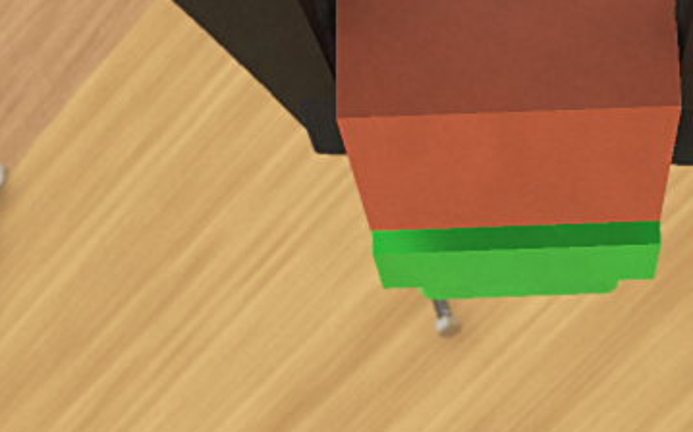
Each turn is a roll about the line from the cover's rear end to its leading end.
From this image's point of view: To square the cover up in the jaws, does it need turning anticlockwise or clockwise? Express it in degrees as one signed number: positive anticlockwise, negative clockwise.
-4
